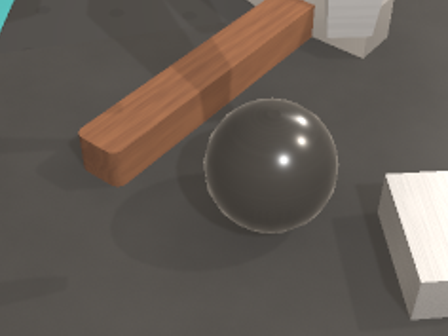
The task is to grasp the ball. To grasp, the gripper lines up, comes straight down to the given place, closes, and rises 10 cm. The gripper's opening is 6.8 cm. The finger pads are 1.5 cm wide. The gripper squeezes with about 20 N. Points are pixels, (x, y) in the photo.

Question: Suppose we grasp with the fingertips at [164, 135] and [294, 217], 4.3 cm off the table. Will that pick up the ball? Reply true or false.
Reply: false
